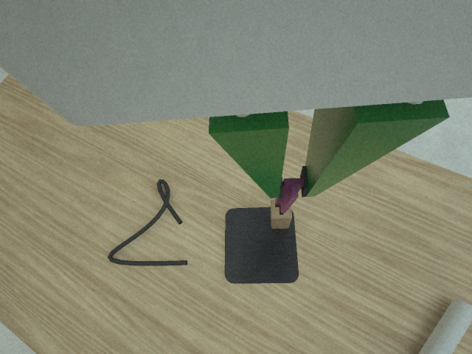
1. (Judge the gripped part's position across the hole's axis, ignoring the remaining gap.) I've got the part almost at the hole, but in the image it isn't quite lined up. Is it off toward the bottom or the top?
bottom
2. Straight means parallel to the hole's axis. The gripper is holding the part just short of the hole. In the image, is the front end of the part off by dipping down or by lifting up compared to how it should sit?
up
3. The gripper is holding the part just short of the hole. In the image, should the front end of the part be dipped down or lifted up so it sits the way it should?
down
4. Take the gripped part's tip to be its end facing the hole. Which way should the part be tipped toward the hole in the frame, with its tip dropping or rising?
dropping
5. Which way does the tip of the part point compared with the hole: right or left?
Left
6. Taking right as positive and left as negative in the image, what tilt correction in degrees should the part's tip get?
3°
